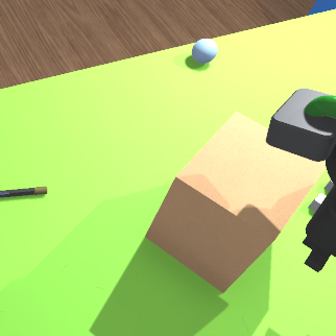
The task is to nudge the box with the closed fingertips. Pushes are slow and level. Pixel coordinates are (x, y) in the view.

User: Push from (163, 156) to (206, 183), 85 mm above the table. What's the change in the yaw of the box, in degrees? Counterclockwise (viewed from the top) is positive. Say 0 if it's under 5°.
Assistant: 12
